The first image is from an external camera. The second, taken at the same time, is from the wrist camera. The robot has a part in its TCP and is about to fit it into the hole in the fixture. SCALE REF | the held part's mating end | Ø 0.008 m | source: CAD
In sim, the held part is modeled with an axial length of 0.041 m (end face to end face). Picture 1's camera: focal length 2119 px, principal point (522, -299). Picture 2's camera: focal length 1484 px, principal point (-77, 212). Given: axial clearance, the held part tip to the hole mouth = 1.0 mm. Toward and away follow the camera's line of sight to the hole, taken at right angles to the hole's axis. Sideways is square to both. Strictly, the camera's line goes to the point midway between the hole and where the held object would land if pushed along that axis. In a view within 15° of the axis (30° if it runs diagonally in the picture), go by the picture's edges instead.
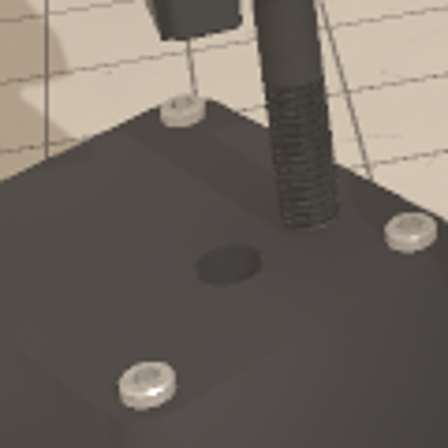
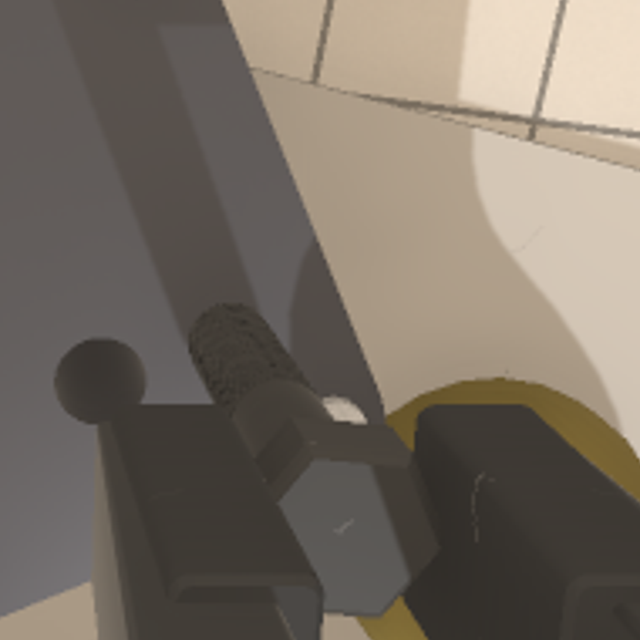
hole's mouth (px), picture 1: (229, 264)
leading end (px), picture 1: (311, 215)
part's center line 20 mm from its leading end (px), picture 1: (293, 76)
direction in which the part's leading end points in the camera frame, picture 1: [0.08, 0.94, 0.32]
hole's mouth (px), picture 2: (100, 381)
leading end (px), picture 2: (228, 341)
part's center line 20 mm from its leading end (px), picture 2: (277, 422)
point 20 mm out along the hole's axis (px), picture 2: (128, 466)
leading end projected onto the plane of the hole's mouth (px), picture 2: (226, 337)
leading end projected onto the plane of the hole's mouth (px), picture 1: (312, 222)
